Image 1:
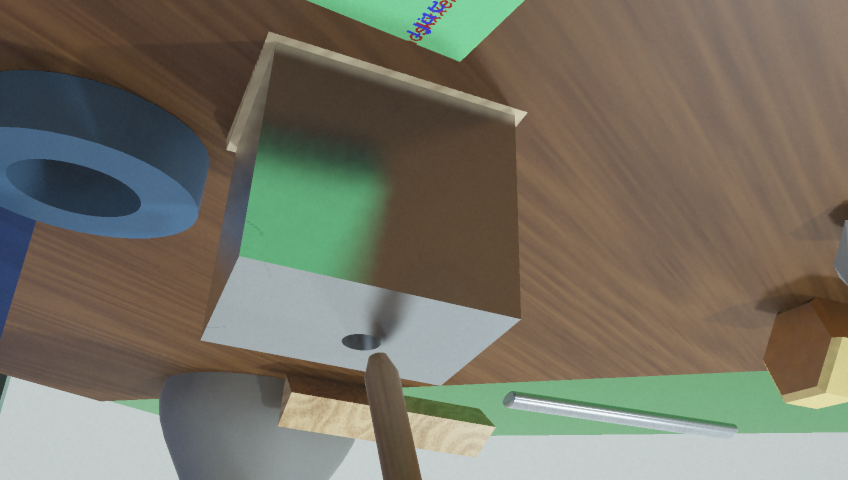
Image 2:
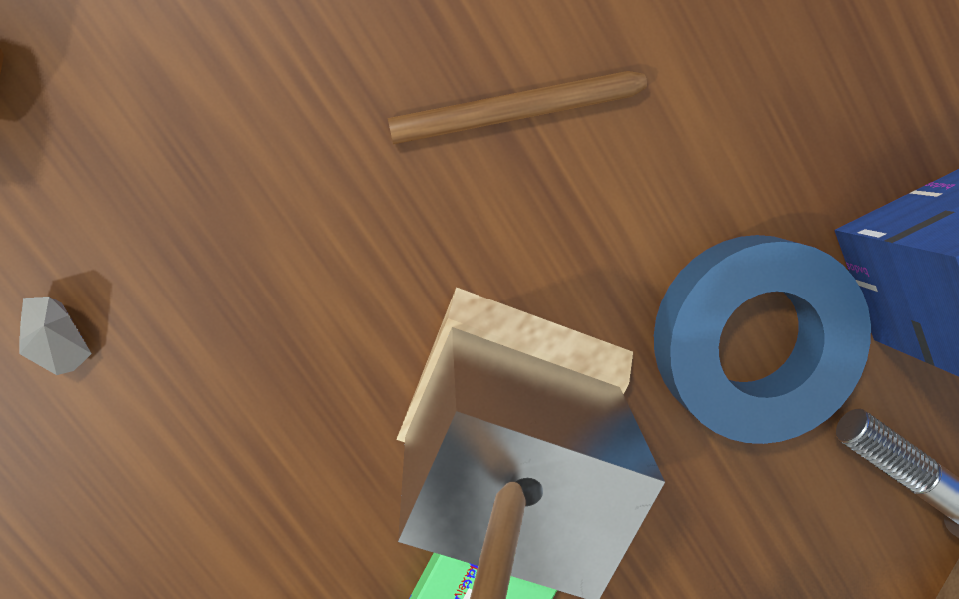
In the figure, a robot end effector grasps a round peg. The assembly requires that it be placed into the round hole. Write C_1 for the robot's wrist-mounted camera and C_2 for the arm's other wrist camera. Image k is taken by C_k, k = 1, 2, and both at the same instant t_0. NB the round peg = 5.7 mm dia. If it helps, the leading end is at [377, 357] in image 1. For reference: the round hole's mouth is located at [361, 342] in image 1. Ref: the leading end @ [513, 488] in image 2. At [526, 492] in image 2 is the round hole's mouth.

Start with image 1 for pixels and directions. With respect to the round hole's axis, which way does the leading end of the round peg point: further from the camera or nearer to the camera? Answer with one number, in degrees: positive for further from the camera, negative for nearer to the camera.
7

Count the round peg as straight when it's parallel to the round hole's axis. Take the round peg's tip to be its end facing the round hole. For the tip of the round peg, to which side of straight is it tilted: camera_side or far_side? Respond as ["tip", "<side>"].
["tip", "far_side"]

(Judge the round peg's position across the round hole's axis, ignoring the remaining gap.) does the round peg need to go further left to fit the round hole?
yes

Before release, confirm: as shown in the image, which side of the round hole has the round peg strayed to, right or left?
Right

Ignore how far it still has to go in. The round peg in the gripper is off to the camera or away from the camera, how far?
Away from the camera, 1.8 mm.

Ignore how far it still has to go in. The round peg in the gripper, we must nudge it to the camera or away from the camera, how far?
To the camera, 1.8 mm.

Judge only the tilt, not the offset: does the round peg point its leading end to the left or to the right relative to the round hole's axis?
Left

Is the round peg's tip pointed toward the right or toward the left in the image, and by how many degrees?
Toward the left, 13°

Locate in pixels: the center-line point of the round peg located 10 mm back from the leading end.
[389, 412]

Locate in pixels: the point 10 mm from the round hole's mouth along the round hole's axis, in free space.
[356, 401]

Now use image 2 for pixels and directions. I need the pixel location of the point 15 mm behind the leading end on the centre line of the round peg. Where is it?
[500, 545]

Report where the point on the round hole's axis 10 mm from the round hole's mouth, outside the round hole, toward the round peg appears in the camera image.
[532, 524]

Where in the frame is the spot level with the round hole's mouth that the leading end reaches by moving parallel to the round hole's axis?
[512, 483]

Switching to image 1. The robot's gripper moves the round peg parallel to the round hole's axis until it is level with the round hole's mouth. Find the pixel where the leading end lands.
[378, 348]
